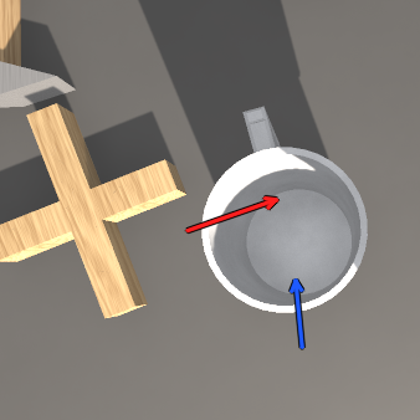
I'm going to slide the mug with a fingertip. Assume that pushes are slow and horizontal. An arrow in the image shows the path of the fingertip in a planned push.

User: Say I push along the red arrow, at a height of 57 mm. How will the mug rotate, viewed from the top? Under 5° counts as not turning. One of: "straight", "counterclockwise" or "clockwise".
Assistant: clockwise
